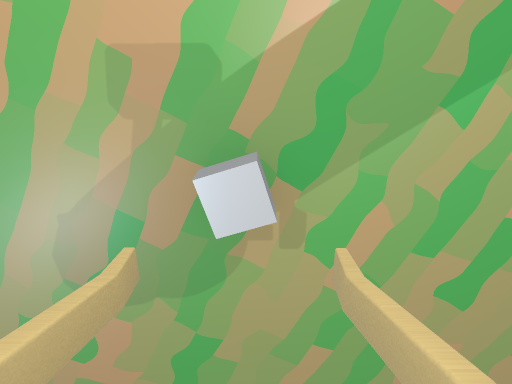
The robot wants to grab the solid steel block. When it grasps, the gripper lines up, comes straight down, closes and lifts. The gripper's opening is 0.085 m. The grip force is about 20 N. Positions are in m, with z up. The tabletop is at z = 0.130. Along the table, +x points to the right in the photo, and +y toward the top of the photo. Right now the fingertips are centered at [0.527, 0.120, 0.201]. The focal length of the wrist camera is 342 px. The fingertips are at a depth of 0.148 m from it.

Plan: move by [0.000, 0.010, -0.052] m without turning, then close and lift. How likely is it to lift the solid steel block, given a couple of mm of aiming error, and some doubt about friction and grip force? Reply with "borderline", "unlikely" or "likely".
borderline

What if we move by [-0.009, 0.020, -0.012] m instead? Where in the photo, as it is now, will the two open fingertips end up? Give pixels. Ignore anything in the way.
[120, 210] and [311, 210]

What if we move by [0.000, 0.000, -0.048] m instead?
[166, 216] and [316, 217]

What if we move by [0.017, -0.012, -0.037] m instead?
[193, 244] and [349, 245]

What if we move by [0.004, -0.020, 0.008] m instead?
[145, 314] and [342, 315]
